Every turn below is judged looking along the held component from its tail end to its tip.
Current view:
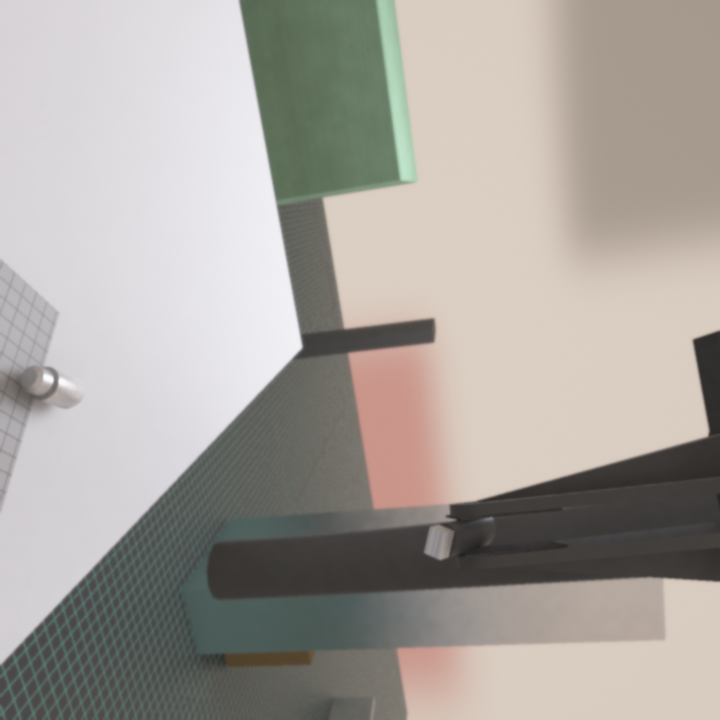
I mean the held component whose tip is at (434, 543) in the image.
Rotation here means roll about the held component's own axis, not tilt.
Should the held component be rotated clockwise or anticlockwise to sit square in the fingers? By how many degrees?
Clockwise, 21°

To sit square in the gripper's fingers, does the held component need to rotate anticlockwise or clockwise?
Clockwise

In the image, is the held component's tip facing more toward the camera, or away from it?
Toward
